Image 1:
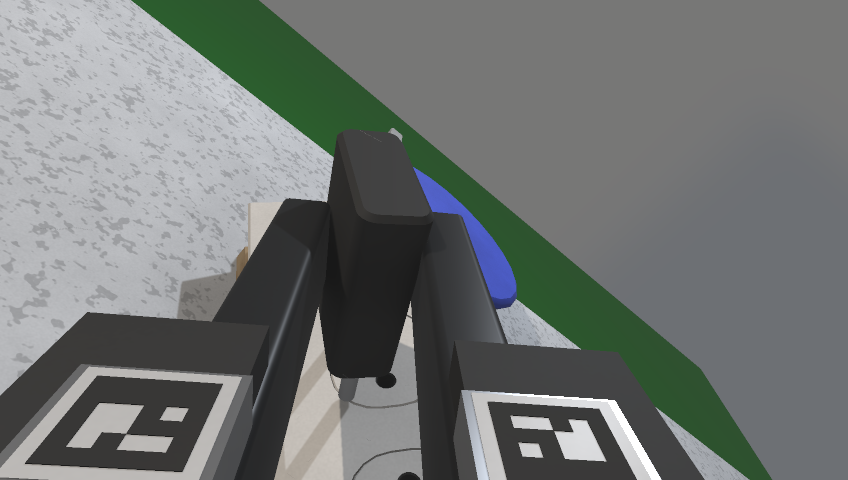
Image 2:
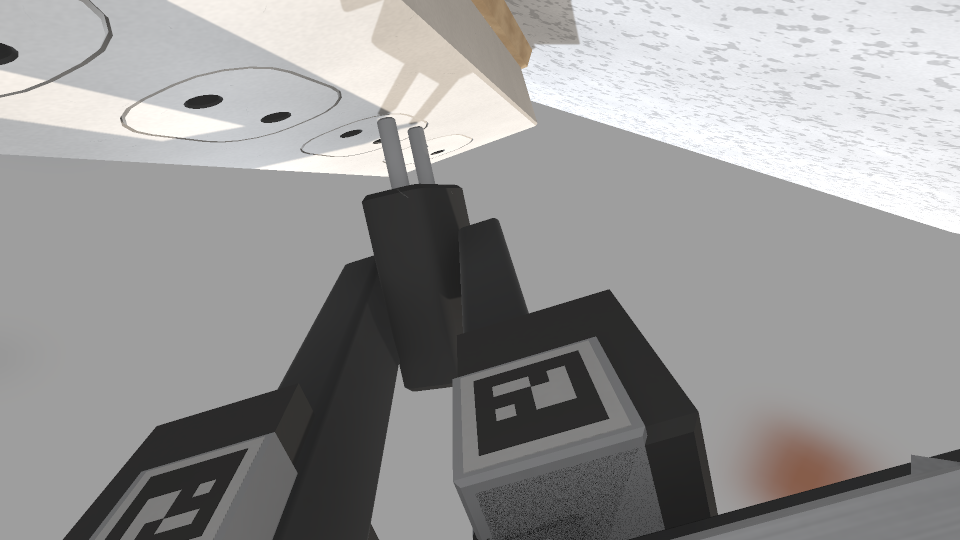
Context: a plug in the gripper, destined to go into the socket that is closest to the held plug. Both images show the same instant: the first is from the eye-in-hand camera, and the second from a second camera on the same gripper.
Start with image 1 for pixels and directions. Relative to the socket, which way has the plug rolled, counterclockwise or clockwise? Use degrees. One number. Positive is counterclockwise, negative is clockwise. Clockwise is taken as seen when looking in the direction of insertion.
+1
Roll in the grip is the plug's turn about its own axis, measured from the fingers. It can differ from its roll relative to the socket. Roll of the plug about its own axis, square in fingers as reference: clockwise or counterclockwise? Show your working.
Across its tip, its midline runs from [333, 368] to [348, 367]
Square in the fingers, that would run from [333, 367] to [348, 369]
So it's rolled about 13° counterclockwise
Answer: Counterclockwise
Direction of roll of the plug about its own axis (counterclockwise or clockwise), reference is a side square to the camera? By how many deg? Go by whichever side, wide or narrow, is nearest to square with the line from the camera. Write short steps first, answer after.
Across its tip, its midline runs from [333, 368] to [348, 367]
Square to the camera, that would run from [333, 366] to [348, 369]
So it's rolled about 17° counterclockwise
Answer: Counterclockwise, 17°
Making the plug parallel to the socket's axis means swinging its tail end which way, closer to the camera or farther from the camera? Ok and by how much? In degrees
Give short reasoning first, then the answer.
Tip at [341, 368]
50 mm back along its center line: [371, 222]
If it were straight, that would be at [350, 222]
The difference has a component of 2.5 px farther from the camera
At about 2.57 px/mm, that's 2.5 / 2.57 = 1.0 mm
Its tail end leans asin(1.0 / 50) = 1° that way, so its tip points closer to the camera
Answer: Closer, 1°
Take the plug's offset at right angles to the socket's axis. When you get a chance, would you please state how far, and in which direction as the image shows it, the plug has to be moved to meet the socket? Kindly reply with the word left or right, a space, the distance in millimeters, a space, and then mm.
right 10.5 mm
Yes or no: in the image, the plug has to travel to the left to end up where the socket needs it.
No
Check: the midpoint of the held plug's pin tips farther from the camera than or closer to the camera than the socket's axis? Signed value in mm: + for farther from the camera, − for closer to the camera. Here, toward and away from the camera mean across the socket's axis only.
-7.0
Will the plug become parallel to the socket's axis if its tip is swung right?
Yes
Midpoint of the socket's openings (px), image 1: [380, 354]
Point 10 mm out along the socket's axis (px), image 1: [382, 329]
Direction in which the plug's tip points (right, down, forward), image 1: [-0.22, 0.79, 0.57]
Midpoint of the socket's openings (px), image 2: [367, 137]
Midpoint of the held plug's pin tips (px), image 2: [401, 123]
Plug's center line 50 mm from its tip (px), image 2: [443, 313]
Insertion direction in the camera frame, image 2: [-0.30, -0.95, -0.07]
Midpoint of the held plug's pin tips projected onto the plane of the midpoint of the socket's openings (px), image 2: [400, 119]
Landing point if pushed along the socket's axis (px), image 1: [341, 370]
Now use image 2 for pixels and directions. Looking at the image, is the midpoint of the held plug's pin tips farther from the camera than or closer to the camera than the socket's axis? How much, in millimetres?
Closer, 8.5 mm
